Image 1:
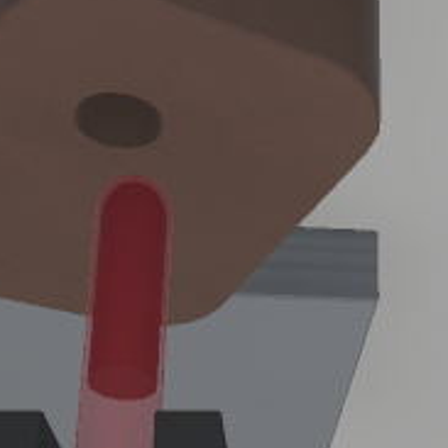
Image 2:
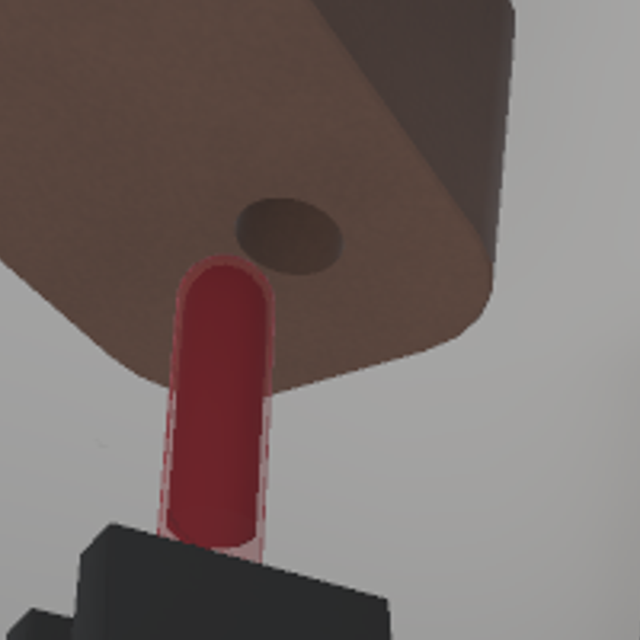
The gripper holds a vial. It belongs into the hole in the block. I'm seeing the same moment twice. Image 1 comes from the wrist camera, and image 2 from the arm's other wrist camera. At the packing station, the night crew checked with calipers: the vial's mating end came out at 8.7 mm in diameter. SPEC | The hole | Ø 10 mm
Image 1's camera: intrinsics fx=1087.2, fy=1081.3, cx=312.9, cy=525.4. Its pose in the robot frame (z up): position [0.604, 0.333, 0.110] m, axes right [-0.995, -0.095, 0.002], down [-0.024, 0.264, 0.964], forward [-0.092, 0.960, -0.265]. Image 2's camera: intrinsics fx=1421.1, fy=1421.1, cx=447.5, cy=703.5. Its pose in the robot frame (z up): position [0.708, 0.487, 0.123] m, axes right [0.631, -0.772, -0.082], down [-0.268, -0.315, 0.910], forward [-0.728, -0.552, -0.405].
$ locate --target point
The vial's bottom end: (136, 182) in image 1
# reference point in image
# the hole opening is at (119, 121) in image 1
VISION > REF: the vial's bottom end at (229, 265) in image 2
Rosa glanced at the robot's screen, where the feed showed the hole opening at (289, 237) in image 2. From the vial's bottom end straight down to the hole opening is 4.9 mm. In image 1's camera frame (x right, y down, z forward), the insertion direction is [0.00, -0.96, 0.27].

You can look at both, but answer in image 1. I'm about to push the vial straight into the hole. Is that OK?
No. Swing the vial's back end 5° away from the camera, pivoting on its leading end. Shift the vial 2 mm left and 4 mm towards the camera. Then push it straight in.
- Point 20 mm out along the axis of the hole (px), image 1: (110, 281)
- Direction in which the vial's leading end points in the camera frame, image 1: [0.00, -0.93, 0.36]
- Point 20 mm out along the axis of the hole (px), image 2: (259, 419)
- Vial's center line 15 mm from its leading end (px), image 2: (219, 410)
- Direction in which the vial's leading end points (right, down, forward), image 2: [0.00, -0.93, 0.36]
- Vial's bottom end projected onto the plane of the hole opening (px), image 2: (236, 223)
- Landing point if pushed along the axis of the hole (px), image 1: (138, 146)

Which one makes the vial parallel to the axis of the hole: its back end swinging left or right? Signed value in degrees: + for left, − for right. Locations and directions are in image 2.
5

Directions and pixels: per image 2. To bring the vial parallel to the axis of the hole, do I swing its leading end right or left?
Right

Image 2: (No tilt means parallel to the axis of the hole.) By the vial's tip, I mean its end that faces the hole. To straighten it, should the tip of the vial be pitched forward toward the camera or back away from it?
The tip should be pitched back away from the camera.
